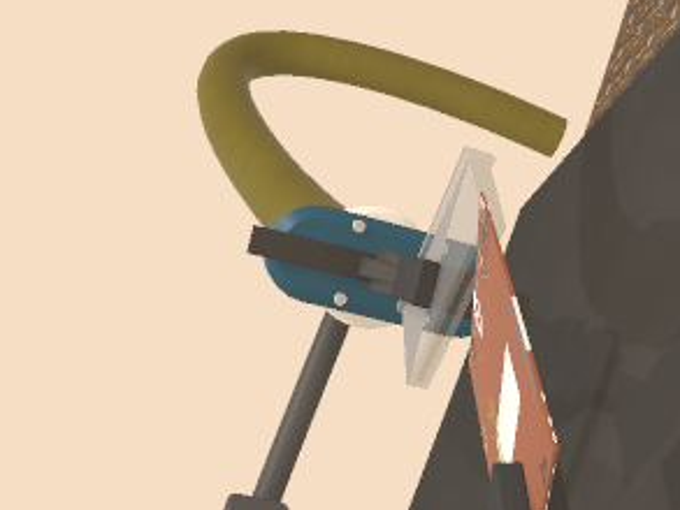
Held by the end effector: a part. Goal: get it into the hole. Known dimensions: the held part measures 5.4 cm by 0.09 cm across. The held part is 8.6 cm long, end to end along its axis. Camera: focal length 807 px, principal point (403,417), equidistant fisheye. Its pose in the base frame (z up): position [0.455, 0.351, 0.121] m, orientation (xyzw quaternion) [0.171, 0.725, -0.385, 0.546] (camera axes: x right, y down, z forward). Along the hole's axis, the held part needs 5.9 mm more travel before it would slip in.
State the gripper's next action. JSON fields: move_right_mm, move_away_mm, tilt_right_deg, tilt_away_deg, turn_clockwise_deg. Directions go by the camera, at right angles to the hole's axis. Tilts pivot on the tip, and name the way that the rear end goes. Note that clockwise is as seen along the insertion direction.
{"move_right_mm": -7.2, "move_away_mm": 12.4, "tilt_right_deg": -2, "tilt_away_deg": 2, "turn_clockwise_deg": 19}
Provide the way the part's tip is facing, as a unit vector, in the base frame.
[0.04, -0.97, 0.23]
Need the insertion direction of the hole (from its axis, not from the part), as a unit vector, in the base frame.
[0.00, -0.98, 0.22]
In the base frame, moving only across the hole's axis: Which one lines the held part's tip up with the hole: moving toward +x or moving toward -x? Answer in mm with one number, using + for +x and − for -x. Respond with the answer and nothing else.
14
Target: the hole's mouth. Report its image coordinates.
(452,311)
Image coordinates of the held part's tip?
(476,284)
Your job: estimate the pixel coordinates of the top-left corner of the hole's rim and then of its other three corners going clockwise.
(487,229), (495,232), (423,382), (415,380)
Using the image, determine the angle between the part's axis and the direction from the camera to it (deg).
35°
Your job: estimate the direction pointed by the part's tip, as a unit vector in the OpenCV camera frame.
[-0.06, -0.69, 0.72]
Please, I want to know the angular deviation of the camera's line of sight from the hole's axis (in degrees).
38°
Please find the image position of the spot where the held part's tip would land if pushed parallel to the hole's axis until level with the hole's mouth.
(473,271)
